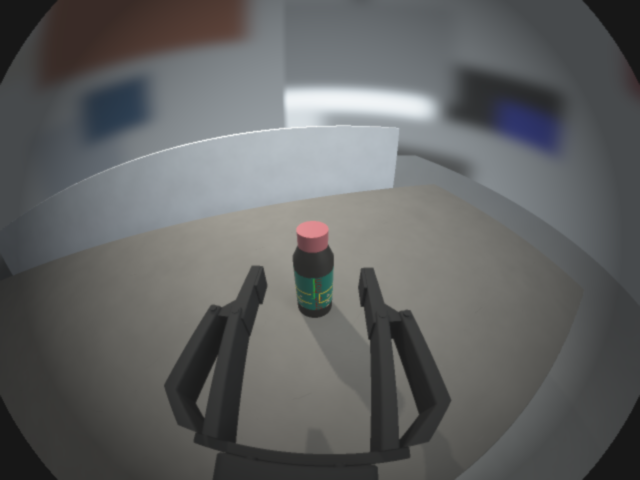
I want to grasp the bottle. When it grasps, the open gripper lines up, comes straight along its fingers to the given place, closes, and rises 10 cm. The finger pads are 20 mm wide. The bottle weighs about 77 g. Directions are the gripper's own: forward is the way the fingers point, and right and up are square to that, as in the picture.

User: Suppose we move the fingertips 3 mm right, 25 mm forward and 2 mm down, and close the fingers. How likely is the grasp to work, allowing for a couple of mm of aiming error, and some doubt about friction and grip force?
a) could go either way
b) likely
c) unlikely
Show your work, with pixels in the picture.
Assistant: Open fingertips: [275, 257] and [358, 258]
Their height above the table: 85 mm
Way in: clear.
Between the pads: nothing. They close 3 mm short of it.
Answer: c

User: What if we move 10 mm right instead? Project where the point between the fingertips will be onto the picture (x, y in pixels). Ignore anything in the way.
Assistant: [325, 277]

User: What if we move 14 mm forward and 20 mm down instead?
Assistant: [313, 282]

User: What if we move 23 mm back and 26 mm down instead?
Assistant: [311, 323]

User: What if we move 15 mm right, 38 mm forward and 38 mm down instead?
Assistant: [330, 278]

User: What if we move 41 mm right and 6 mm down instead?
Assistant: [366, 283]

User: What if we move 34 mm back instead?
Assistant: [309, 314]

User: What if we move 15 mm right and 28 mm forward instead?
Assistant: [331, 254]

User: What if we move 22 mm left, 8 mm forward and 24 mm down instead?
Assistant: [286, 290]
